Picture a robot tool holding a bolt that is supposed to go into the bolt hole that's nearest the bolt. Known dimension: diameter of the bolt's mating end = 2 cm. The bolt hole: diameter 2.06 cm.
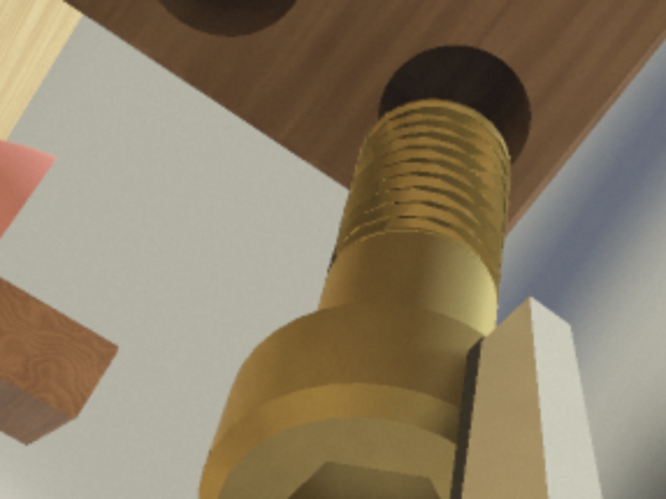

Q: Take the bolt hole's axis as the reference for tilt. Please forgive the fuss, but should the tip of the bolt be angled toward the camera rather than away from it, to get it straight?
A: No

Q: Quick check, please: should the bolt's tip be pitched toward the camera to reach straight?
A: No

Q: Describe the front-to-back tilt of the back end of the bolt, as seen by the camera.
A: Leaning away from the camera

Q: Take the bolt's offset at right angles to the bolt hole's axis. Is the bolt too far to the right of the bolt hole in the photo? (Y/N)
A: N

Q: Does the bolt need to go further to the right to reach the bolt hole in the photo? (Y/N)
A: Y

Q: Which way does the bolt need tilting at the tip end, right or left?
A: Left

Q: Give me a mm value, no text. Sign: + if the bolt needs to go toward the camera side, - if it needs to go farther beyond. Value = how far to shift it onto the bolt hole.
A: 3.5

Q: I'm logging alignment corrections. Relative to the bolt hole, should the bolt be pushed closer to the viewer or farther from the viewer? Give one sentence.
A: It should be pushed closer to the viewer.

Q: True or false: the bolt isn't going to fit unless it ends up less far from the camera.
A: True
